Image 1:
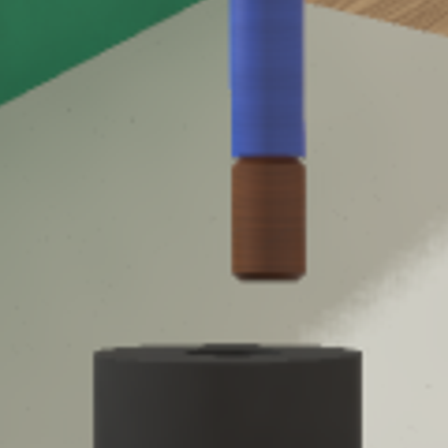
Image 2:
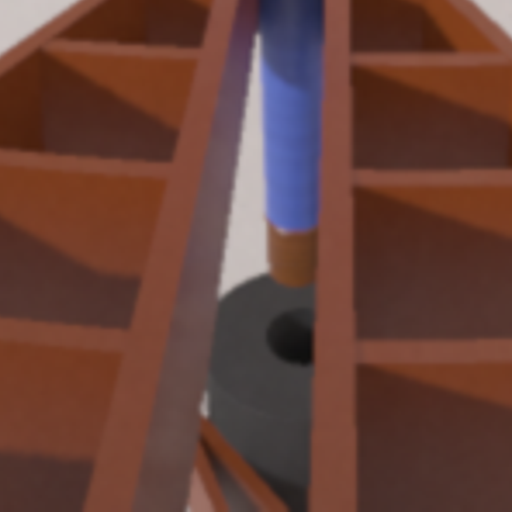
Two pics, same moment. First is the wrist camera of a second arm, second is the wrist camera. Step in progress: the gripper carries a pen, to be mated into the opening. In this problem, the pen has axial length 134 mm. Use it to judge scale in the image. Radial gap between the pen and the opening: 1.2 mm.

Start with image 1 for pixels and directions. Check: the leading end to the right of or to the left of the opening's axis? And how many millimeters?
Right, 4 mm
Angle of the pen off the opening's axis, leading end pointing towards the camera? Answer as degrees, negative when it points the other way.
1
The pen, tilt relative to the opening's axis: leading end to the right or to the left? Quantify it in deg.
0°
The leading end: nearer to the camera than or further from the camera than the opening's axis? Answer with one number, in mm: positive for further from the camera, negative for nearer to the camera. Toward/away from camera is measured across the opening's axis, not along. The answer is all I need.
6
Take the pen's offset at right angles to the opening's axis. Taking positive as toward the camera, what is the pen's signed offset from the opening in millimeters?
-6 mm
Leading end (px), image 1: (269,282)
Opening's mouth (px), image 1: (234,352)
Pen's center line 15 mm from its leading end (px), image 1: (268,143)
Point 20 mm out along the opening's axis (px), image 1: (234,159)
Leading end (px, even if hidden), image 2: (296,269)
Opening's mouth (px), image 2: (303,336)
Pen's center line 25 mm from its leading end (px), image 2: (294,150)
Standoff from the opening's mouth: 7 mm
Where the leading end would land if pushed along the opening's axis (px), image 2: (296,299)
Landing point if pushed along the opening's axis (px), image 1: (269,348)
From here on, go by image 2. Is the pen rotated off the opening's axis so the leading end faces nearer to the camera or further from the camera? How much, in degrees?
0°
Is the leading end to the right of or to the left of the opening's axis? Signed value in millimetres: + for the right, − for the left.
-1
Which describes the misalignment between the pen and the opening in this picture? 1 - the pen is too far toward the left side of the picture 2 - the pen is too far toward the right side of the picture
1
